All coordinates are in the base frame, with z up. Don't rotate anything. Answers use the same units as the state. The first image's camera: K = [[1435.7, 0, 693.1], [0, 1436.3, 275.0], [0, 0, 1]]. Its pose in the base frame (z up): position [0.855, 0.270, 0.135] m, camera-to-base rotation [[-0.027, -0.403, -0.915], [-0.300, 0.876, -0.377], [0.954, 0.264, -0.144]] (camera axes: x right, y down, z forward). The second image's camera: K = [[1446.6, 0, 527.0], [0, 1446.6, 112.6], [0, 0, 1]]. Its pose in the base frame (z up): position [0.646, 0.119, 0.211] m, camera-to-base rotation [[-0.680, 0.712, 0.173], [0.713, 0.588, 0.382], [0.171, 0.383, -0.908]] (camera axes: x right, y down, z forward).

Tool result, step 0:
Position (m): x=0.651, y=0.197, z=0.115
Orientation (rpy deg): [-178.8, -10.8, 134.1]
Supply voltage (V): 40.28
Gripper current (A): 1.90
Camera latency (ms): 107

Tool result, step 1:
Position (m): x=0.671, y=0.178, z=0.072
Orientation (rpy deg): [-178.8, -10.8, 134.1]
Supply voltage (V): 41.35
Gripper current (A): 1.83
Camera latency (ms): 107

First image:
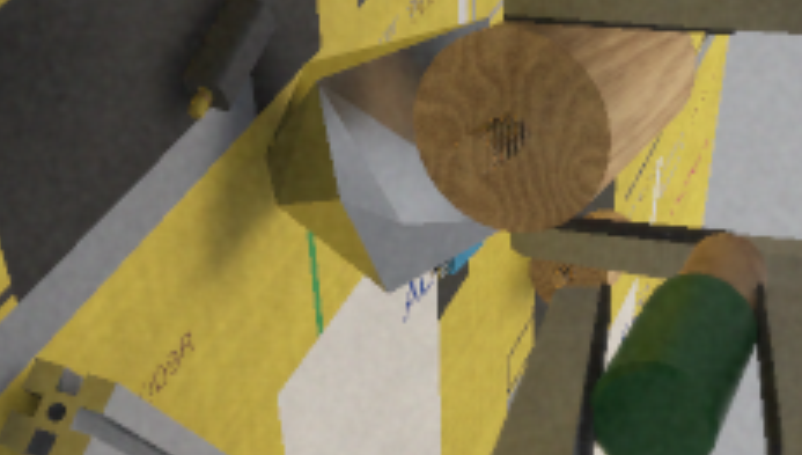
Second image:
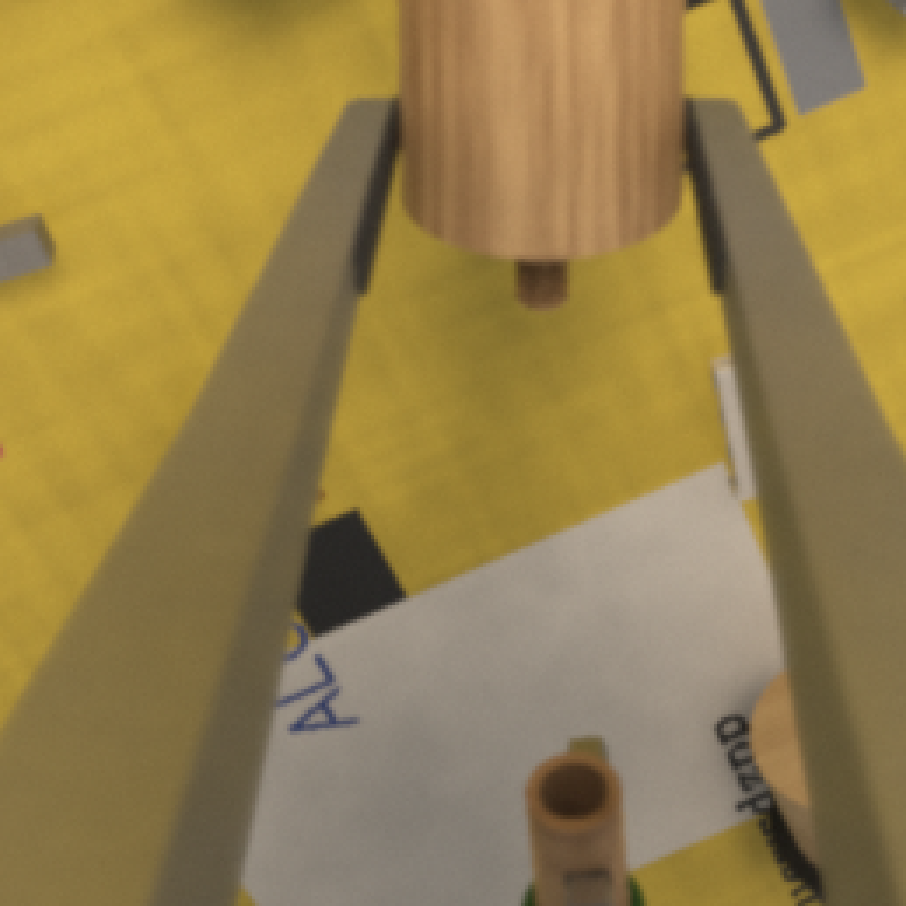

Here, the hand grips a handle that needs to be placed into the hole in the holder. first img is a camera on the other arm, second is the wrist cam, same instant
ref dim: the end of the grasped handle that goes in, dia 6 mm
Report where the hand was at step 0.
x=0.651, y=0.197, z=0.115
